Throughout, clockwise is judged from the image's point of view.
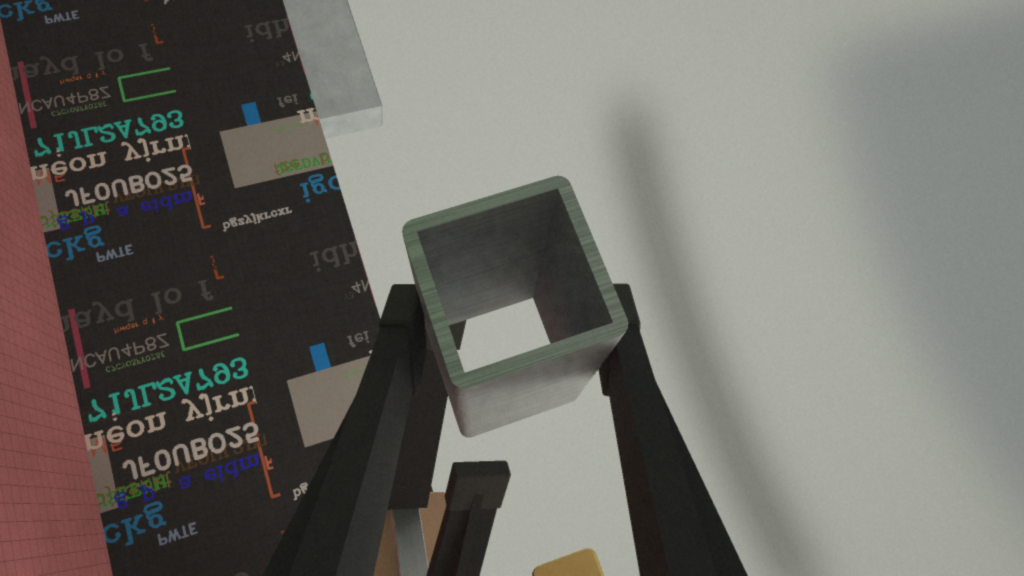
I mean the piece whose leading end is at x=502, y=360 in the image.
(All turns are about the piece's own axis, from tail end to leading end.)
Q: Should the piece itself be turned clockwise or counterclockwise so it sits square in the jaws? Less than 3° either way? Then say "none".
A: clockwise
